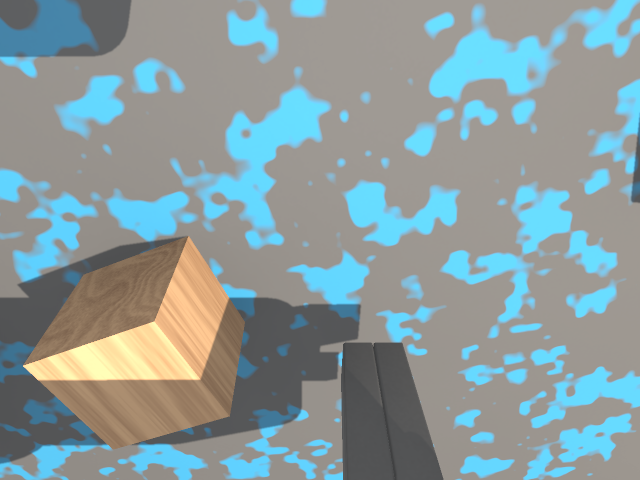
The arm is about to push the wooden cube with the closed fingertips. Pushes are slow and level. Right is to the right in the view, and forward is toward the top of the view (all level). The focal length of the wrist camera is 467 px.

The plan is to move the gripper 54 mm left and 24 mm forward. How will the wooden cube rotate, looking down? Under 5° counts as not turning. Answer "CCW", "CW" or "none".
CCW

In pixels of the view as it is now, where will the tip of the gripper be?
(96, 278)

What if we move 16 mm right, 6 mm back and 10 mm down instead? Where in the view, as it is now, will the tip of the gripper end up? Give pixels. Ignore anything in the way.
(427, 346)

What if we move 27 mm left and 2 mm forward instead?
(248, 355)
